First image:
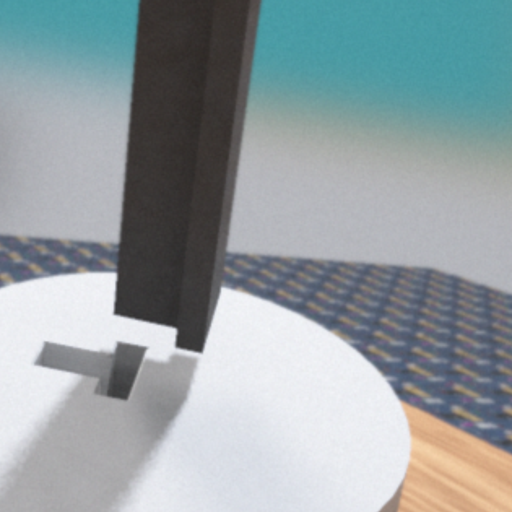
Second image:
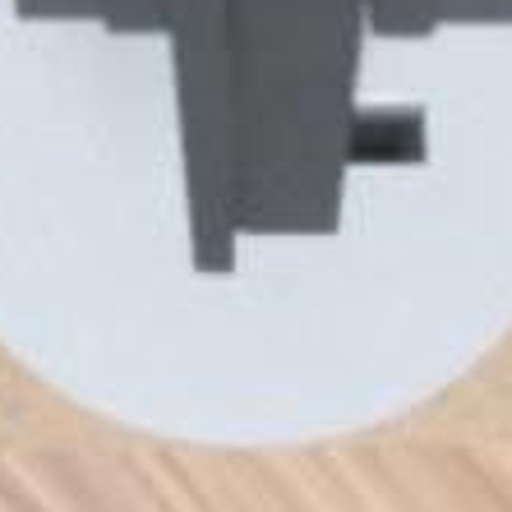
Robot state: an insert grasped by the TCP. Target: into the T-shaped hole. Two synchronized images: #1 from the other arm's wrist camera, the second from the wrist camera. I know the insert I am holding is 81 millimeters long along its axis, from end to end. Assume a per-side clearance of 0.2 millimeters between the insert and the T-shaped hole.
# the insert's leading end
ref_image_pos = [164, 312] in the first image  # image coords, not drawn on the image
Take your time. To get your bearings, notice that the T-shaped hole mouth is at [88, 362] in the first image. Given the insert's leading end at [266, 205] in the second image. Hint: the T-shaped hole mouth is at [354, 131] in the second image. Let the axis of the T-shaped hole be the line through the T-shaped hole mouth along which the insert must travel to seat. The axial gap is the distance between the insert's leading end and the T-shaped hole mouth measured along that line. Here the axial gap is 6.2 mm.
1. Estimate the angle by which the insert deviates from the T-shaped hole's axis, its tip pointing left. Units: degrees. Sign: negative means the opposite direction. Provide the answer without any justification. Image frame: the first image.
-2
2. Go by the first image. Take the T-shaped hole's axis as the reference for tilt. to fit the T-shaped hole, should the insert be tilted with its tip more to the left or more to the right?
left
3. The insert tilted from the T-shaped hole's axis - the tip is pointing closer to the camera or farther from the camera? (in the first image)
farther
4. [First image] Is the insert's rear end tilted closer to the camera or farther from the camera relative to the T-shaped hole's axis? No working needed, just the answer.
closer
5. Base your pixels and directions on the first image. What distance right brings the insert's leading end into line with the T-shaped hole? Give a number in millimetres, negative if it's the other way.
-10.7
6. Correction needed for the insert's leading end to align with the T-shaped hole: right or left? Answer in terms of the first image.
left
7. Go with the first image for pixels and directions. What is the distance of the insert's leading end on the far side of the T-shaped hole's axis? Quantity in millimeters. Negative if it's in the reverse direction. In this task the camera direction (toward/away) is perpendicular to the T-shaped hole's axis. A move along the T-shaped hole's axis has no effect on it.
7.0
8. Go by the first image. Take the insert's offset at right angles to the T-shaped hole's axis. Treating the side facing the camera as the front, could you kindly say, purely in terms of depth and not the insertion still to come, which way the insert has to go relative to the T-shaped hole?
Toward the front
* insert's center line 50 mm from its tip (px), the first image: [197, 19]
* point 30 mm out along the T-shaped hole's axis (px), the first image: [109, 178]
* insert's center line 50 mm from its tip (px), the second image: [269, 21]
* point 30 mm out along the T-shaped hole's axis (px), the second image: [370, 87]
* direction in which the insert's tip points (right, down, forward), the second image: [0.01, 0.23, 0.97]
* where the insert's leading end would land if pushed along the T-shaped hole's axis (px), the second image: [266, 211]
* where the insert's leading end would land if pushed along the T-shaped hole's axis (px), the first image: [159, 347]
